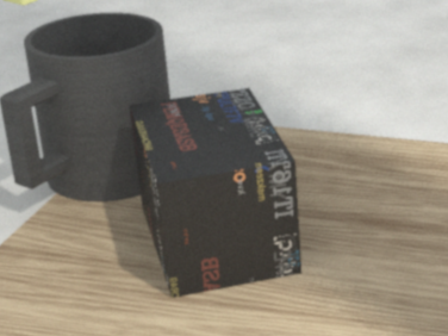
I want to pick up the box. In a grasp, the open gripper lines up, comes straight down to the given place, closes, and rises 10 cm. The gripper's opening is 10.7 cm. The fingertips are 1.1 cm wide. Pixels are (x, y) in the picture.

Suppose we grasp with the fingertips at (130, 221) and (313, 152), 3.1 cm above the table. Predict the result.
It's held firmly, and lifts cleanly.
